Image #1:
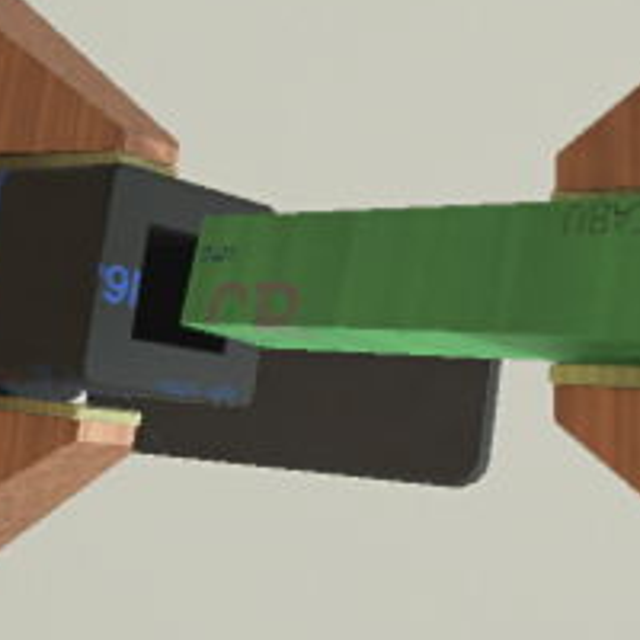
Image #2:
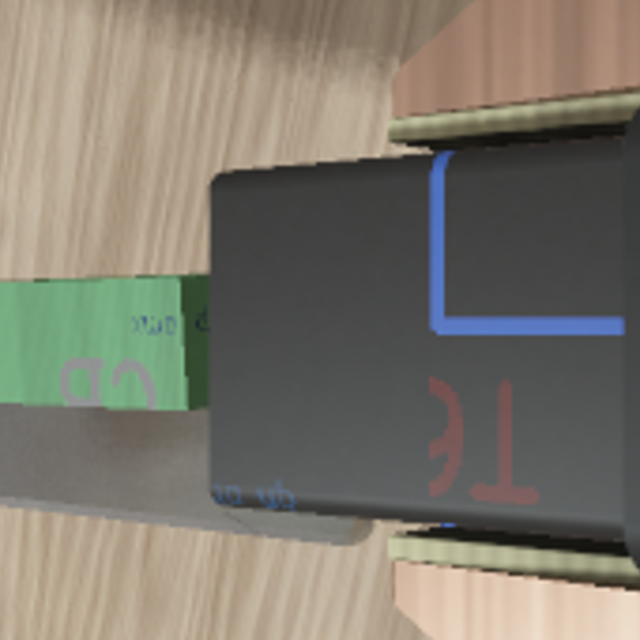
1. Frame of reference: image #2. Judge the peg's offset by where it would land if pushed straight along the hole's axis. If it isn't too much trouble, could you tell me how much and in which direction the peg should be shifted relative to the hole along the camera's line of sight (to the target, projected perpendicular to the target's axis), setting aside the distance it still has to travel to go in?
4.4 mm toward the camera

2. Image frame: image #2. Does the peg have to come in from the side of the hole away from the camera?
Yes

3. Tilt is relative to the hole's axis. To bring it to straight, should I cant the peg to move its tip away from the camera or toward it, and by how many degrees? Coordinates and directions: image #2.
Tip away from the camera, 2°

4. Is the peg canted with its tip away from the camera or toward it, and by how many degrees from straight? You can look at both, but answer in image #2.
Tip toward the camera, 2°

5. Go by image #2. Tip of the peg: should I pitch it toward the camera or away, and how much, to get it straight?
Away, 2°
